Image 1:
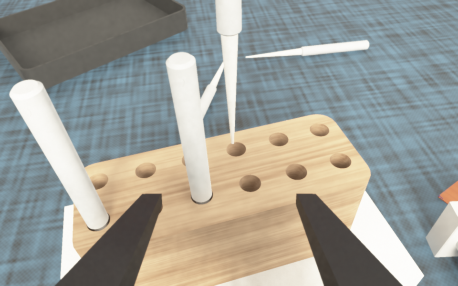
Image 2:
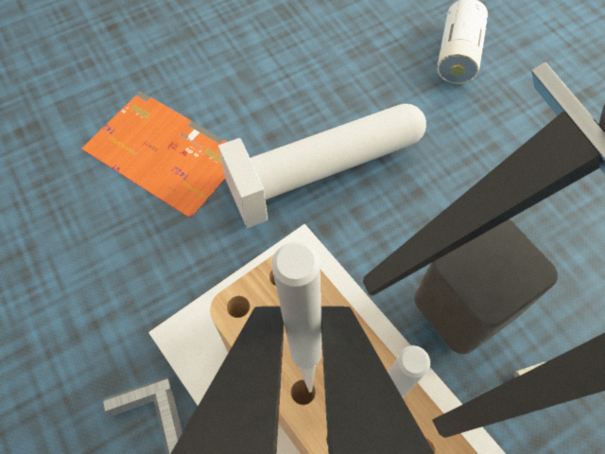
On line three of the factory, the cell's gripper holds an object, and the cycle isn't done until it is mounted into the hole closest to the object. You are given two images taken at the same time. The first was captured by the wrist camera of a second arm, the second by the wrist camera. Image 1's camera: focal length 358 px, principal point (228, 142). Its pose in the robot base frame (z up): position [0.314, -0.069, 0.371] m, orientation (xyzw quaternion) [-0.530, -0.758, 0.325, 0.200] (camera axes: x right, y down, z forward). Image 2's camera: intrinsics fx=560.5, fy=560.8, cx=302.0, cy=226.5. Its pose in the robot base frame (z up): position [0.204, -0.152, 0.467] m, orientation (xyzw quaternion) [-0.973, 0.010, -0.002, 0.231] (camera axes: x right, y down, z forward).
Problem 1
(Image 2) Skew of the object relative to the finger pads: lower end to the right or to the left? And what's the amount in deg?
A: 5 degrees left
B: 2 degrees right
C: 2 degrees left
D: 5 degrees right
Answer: B

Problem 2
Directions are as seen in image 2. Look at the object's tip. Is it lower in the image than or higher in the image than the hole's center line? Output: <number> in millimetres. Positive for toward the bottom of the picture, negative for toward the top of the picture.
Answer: 1

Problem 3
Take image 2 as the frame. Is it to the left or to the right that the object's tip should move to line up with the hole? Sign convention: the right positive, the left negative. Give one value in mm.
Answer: -3

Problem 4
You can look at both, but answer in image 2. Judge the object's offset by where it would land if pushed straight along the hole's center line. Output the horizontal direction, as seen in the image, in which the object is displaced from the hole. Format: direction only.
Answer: right
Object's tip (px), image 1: (232, 143)
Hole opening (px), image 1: (236, 149)
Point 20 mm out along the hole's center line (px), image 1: (234, 117)
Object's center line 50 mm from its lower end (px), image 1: (229, 42)
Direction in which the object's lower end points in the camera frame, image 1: [0.03, 0.73, 0.69]
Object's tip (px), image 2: (310, 390)
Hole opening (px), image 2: (303, 392)
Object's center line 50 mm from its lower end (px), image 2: (306, 357)
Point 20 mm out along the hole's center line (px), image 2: (303, 381)
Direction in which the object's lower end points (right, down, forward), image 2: [0.03, 0.45, 0.89]
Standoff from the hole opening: 6 mm
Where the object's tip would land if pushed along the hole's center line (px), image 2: (310, 393)
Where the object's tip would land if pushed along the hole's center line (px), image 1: (233, 152)

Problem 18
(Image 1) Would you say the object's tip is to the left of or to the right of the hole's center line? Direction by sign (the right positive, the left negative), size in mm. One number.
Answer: -2

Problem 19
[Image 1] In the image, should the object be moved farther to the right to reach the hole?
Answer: Yes
